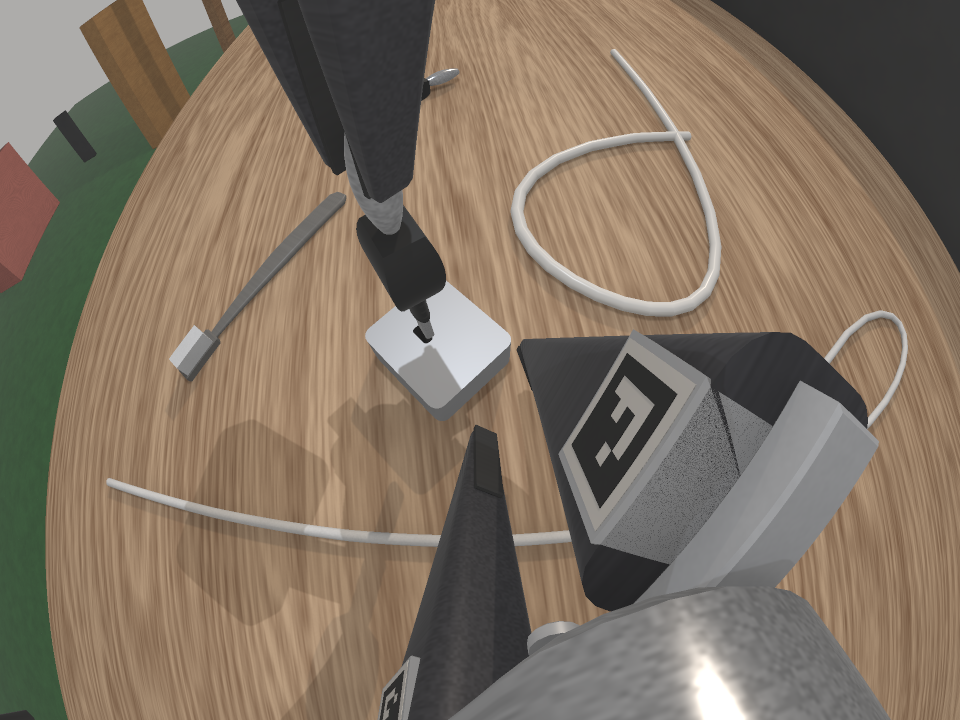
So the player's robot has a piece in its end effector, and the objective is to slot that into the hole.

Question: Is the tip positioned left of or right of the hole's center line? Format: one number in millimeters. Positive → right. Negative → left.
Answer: 1.7
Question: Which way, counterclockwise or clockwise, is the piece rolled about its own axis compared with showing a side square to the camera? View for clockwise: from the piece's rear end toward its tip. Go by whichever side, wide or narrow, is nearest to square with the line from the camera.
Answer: Counterclockwise
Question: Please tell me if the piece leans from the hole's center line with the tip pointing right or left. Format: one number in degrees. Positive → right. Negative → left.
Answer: 1
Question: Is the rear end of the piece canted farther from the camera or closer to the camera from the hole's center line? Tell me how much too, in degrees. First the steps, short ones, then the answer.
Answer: If it were straight, the piece would be seen about 30° from end-on
It's seen about 28° from end-on
Its rear end leans 30 - 28 = 2° closer to the camera, so its tip points farther from the camera
So: Closer, 2°
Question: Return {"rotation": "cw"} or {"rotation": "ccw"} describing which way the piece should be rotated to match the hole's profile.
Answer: {"rotation": "ccw"}
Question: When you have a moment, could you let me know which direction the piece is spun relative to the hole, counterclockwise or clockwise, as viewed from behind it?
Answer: Clockwise
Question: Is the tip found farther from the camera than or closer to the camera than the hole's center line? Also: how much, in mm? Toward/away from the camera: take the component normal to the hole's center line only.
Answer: Closer, 6.0 mm
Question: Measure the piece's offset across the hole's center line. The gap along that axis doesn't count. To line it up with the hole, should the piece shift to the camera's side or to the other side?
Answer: the other side
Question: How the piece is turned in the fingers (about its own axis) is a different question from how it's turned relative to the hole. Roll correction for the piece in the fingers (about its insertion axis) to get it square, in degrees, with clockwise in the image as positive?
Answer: -14°
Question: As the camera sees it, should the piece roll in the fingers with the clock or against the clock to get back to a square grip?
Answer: against the clock
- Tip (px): (426, 329)
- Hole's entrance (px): (422, 334)
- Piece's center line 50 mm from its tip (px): (394, 237)
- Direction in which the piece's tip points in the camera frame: [0.04, 0.37, 0.93]
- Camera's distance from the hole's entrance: 15.6 cm
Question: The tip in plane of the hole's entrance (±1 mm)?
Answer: No
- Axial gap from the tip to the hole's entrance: 13.1 mm
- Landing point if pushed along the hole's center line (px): (431, 346)
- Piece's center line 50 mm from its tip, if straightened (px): (396, 231)
